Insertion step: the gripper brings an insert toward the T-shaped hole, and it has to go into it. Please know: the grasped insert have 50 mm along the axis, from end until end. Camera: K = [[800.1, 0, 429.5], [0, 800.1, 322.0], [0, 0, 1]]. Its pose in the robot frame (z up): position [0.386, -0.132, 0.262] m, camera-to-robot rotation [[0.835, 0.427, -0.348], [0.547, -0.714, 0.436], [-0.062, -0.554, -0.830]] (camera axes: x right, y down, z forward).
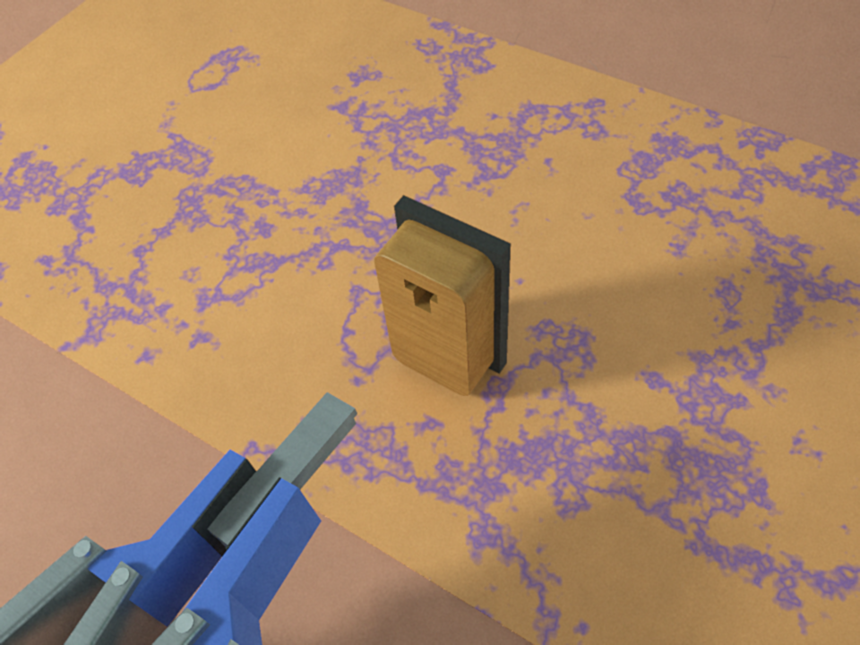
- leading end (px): [345, 410]
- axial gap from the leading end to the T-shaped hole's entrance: 44.6 mm
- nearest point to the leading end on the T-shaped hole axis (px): [337, 405]
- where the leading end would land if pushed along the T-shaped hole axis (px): [429, 302]

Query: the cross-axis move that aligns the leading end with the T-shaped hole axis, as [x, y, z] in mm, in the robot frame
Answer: [-2.9, 0.0, 0.1]

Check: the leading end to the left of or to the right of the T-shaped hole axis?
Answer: right

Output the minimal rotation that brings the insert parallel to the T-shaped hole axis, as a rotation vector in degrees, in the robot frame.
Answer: [0, 0, 3]

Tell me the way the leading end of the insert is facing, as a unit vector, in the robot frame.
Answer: [0.05, 1.00, -0.01]

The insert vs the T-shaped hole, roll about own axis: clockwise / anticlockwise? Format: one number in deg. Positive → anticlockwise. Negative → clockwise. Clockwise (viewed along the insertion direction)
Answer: 8.0

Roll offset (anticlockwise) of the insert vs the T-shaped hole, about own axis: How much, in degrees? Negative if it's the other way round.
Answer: 8.0

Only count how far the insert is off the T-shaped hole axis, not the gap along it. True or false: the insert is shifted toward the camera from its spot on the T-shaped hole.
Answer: True

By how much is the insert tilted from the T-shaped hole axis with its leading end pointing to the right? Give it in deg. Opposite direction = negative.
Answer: 2.8
